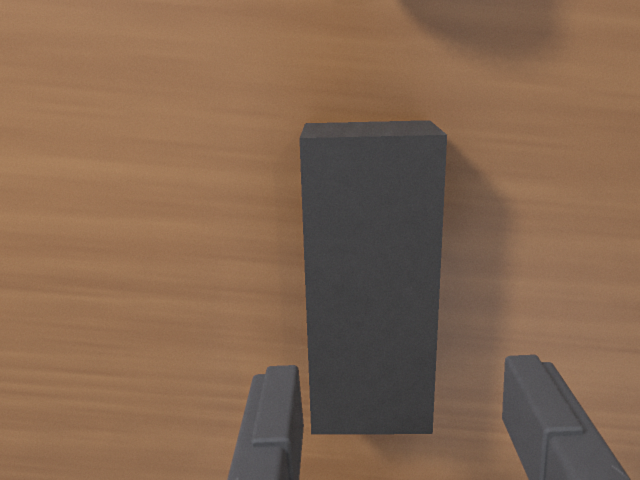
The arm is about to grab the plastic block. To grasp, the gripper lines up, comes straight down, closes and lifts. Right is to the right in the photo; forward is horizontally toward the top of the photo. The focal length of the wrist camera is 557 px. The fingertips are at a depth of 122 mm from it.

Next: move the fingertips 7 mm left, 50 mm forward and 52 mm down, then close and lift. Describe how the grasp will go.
It's held firmly, and lifts cleanly.

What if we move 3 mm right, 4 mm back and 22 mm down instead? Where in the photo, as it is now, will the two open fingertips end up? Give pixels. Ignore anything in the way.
(318, 360) and (489, 352)

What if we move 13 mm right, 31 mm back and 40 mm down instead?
(352, 404) and (497, 399)

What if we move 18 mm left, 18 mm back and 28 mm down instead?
(243, 388) and (401, 381)

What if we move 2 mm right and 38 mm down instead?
(315, 316) and (471, 309)
